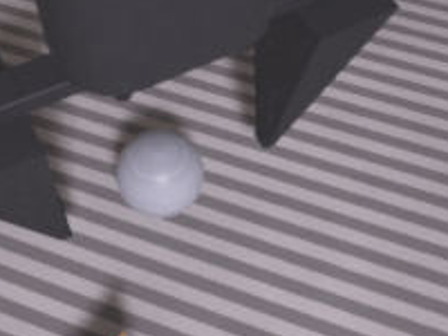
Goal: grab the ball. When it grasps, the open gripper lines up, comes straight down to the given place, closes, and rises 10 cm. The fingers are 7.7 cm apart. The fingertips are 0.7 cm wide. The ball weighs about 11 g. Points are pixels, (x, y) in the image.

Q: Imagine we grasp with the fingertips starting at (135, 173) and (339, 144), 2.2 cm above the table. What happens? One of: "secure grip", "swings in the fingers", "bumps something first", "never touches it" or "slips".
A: bumps something first
